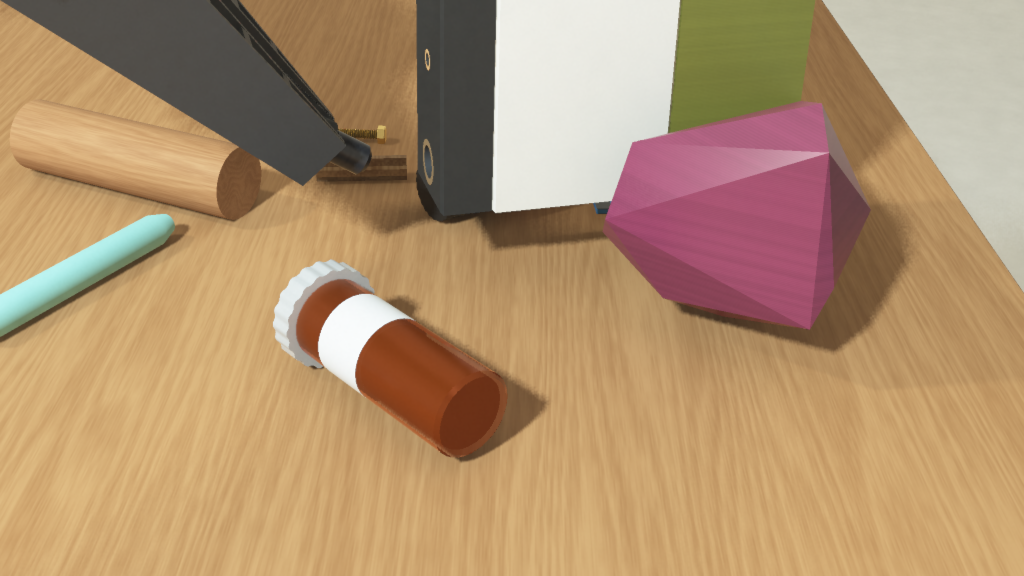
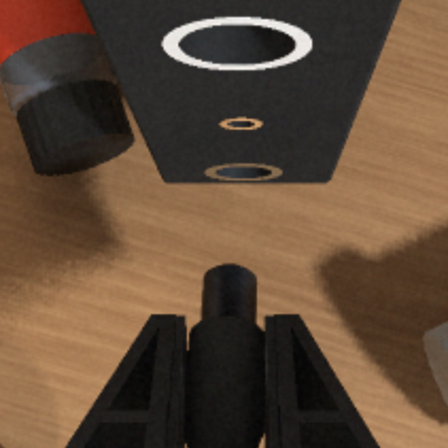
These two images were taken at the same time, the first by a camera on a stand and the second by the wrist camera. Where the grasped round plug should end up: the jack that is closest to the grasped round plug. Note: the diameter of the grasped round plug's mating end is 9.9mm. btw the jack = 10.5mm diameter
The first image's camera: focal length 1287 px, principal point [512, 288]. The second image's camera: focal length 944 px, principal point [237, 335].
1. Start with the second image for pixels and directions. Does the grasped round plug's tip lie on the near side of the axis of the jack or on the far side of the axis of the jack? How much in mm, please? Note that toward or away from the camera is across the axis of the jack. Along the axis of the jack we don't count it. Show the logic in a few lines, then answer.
The second image: tip at [230, 274], jack at [243, 172]
The first image: tip at [366, 161], jack at [428, 161]
Let g be the gap along the axis, d the offset away from the second image's camera, and s the offset to the right in the second image
s ≈ -2.4 mm
In the second image it looks 18.4 mm out along the axis: 0.98 g + 0.21 d = 18.4
In the first image it looks -1.8 mm across the axis (down is positive): 0.91 d + 0.42 s = -1.8
Solving: g = 19.0 mm, d = -0.9 mm
So: Near side, 0.9 mm

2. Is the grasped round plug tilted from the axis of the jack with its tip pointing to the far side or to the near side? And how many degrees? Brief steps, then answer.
If it were straight, the grasped round plug would be seen about 84° from end-on
It's seen about 52° from end-on
Its back end leans 84 - 52 = 32° to the near side, so its tip points to the far side
So: Far side, 32 deg
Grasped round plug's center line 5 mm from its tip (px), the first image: [352, 154]
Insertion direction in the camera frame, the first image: [0.96, -0.11, 0.26]
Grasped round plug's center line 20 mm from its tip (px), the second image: [226, 367]
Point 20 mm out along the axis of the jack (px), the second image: [243, 280]
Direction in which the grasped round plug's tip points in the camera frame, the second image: [0.03, -0.83, 0.56]
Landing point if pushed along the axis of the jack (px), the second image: [230, 171]
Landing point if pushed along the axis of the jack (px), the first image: [426, 156]

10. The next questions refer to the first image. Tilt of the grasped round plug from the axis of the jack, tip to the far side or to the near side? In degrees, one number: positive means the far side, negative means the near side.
13

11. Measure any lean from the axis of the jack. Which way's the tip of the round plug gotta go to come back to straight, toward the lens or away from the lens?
Toward

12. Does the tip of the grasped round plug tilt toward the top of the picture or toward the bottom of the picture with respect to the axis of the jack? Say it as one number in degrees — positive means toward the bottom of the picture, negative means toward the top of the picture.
29
